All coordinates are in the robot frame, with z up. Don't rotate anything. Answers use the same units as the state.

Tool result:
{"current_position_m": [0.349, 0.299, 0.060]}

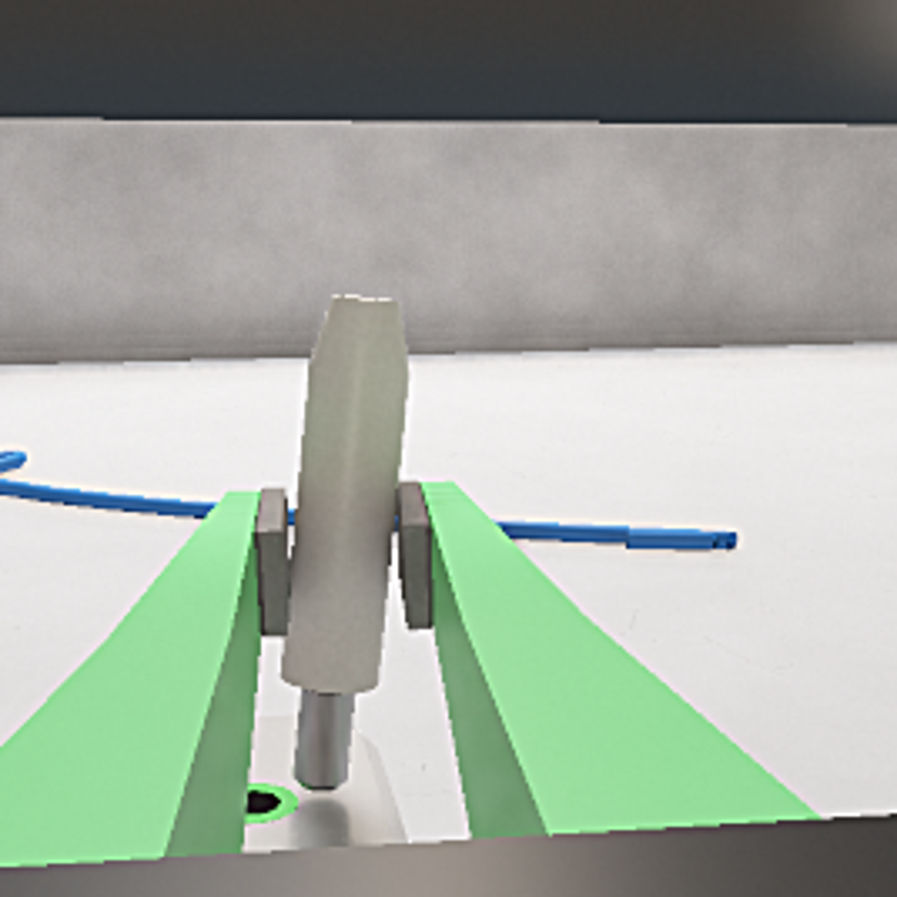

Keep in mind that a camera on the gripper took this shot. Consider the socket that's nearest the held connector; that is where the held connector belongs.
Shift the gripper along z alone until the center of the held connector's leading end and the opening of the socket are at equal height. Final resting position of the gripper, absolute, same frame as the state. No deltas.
[0.349, 0.299, 0.058]
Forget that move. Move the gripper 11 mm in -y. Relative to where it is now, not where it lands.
[0.000, -0.011, 0.000]
